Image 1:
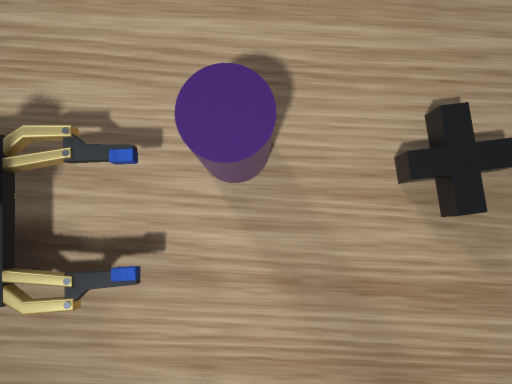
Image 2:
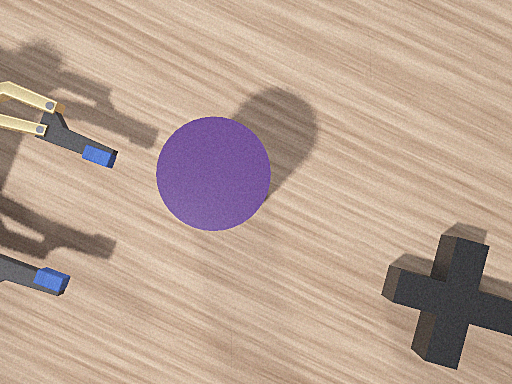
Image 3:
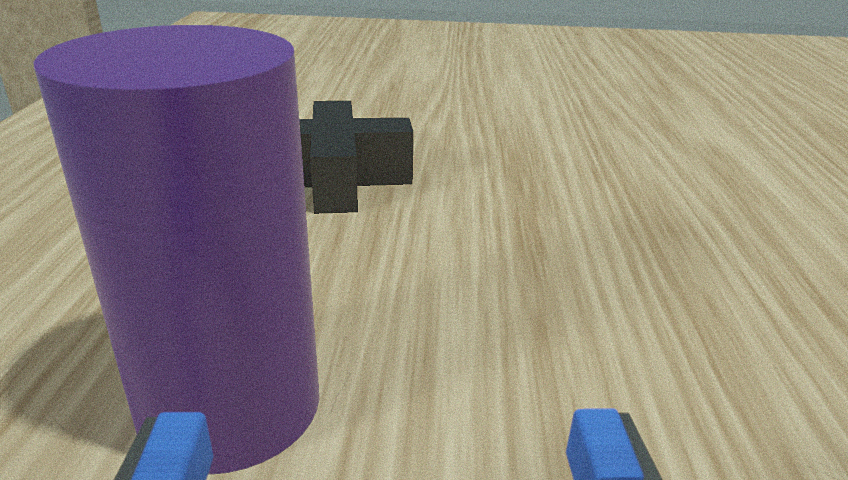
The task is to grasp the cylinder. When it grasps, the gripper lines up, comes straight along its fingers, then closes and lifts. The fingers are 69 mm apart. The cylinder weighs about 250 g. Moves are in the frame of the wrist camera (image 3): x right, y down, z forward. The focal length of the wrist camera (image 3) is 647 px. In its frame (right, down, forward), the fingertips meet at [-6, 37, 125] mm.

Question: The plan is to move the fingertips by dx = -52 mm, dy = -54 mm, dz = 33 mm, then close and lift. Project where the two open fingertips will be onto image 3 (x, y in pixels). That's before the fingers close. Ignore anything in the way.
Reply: [39, 169] and [327, 172]

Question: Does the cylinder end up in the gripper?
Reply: Yes

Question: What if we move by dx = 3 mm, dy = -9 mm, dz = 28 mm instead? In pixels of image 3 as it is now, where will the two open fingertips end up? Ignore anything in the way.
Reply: [264, 361] and [556, 359]

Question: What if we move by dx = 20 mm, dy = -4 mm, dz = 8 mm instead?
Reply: [324, 403] and [658, 400]
